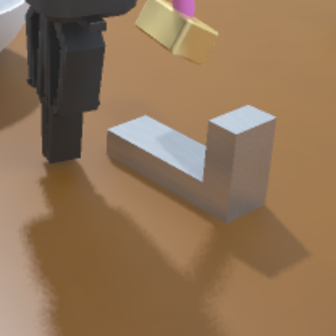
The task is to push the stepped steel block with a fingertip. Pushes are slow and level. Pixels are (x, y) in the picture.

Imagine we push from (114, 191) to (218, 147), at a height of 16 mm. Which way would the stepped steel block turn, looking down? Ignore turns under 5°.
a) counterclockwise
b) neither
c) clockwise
c
